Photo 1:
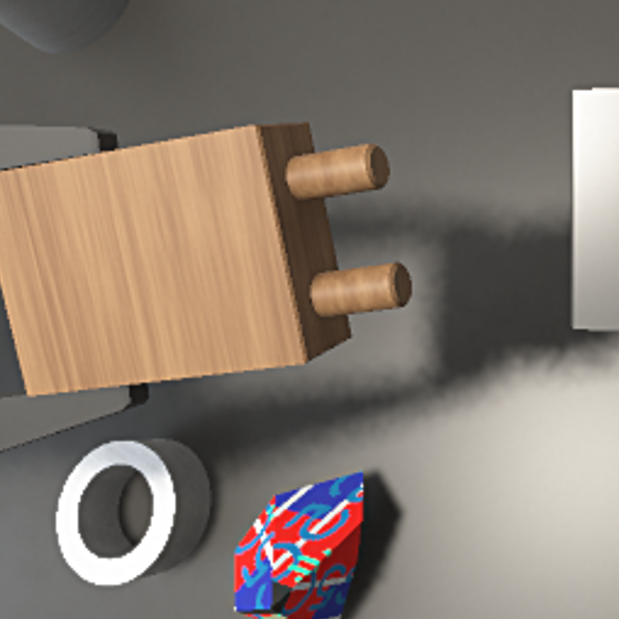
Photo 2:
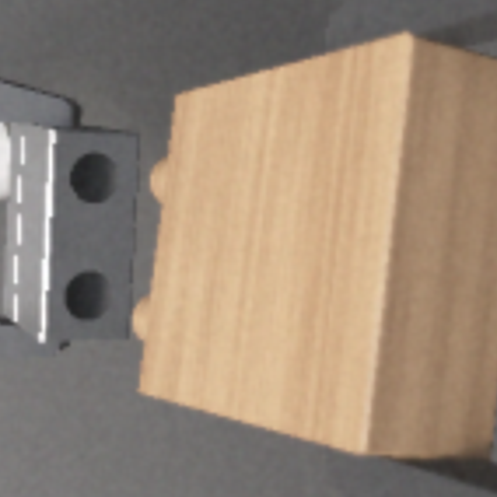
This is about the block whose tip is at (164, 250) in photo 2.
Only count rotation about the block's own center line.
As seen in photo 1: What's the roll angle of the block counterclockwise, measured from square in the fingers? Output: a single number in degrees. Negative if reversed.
7

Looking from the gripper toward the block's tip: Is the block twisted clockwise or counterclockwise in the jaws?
clockwise

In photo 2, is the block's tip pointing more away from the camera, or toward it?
away

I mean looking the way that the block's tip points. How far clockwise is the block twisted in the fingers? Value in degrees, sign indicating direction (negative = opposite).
7
